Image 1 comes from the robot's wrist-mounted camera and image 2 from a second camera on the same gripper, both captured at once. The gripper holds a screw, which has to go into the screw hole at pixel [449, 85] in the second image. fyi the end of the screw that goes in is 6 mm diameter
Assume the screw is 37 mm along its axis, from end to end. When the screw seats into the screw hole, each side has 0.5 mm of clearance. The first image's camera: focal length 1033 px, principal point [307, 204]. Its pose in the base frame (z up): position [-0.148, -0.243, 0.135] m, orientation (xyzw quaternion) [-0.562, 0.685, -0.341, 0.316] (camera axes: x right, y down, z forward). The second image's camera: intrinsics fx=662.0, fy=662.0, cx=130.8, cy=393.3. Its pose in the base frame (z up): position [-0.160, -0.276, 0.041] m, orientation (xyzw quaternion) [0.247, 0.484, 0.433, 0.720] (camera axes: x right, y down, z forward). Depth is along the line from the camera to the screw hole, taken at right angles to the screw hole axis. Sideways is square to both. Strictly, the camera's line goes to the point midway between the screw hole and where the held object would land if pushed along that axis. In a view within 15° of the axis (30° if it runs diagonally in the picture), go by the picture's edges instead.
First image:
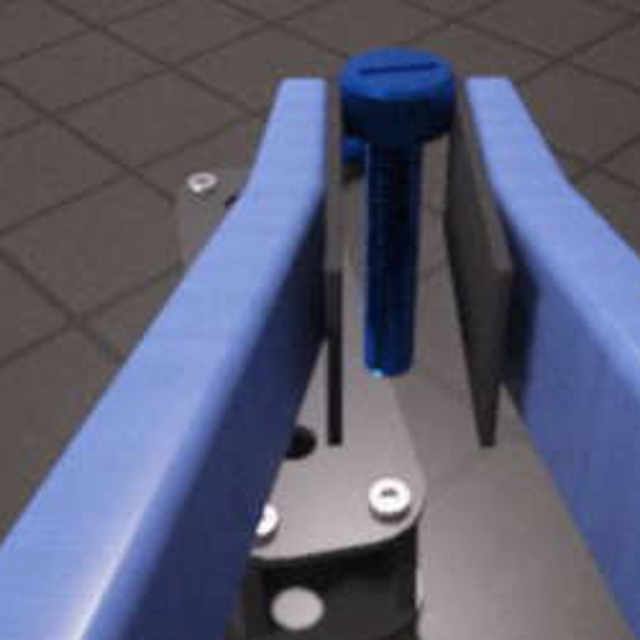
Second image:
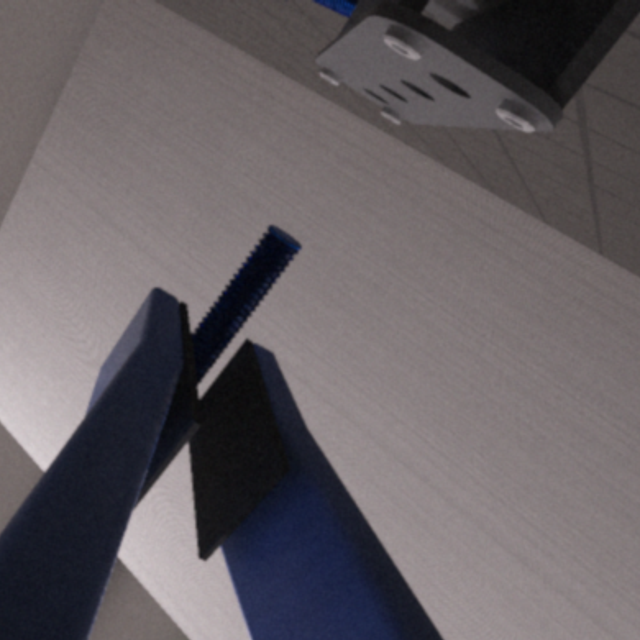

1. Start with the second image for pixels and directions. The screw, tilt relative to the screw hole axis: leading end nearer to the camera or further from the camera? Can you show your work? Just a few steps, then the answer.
Leading end at [286, 235]
20 mm back along its center line: [207, 343]
If it were straight, that would be at [211, 348]
The difference has a component of 1.8 px further from the camera
At about 1.93 px/mm, that's 1.8 / 1.93 = 0.9 mm
Its rear end leans asin(0.9 / 20) = 3° that way, so its leading end points nearer to the camera
So: Nearer

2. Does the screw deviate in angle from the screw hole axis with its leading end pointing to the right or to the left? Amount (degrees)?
Right, 3 deg

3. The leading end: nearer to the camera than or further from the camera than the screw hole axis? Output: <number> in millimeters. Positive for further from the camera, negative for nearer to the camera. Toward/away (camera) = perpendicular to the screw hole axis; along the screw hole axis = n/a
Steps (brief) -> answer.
The second image: leading end at [286, 235], screw hole at [449, 85]
The first image: leading end at [388, 362], screw hole at [293, 442]
Let g be the gap along the axis, d the offset away from the second image's camera, and s the offset to the right in the second image
s ≈ -7.2 mm
In the second image it looks 25.3 mm out along the axis: 0.99 g + 0.15 d = 25.3
In the first image it looks 8.0 mm out along the axis: 0.68 g + 0.71 d - 0.2 s = 8.0
Solving: g = 28.3 mm, d = -17.8 mm
So: -17.8

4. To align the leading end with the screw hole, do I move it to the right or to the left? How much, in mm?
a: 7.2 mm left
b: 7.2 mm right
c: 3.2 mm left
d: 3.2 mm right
b
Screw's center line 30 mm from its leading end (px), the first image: [395, 129]
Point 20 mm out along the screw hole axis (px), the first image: [284, 337]
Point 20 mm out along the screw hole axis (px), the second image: [364, 206]
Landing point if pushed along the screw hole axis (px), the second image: [418, 37]
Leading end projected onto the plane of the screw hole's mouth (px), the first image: [389, 521]

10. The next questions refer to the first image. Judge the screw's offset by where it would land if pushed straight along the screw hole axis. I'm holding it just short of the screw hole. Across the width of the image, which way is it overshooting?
To the right.
